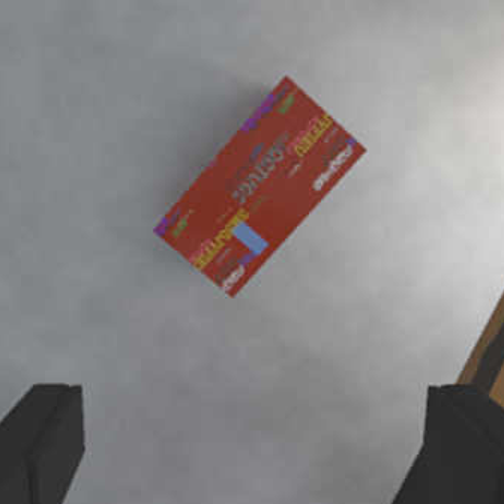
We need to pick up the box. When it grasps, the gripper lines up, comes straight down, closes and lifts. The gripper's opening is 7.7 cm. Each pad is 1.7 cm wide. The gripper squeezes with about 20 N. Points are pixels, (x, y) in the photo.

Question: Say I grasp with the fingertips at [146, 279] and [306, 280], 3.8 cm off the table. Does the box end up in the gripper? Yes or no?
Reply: No
